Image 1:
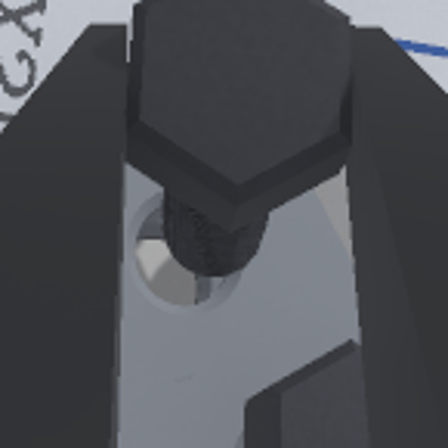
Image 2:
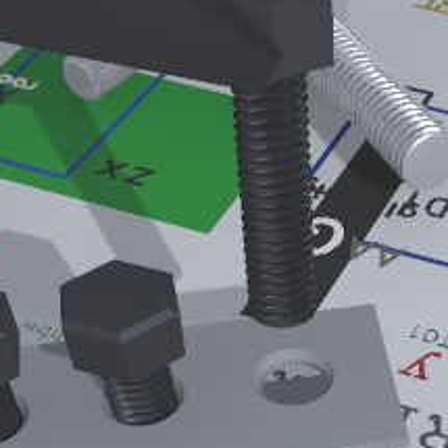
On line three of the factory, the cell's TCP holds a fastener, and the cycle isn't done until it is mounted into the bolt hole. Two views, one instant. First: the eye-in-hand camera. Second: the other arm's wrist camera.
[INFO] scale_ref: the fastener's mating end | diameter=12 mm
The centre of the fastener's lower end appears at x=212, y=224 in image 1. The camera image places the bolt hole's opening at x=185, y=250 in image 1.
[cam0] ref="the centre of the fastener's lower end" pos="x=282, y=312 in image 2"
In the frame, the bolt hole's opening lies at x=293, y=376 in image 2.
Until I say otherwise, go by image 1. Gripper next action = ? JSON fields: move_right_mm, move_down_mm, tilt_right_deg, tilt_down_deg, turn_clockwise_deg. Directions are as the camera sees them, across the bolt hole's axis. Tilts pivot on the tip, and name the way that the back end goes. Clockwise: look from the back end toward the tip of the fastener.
{"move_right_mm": 0.3, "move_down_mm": -0.7, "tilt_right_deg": 11, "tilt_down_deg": -2, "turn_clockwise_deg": 0}

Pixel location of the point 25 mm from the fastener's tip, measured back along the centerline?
x=223, y=164

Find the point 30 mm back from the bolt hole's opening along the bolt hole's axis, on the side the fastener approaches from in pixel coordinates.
x=248, y=180

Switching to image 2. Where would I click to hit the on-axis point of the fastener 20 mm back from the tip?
x=276, y=204

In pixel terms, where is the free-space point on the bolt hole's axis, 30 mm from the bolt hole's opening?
x=277, y=244

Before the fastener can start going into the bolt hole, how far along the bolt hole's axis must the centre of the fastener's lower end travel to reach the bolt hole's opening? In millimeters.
15.0 mm

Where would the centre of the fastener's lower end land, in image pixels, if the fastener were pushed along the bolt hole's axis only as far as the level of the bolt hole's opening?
x=290, y=374

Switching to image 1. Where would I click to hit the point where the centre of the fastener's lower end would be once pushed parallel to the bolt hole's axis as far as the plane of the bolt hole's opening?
x=183, y=256
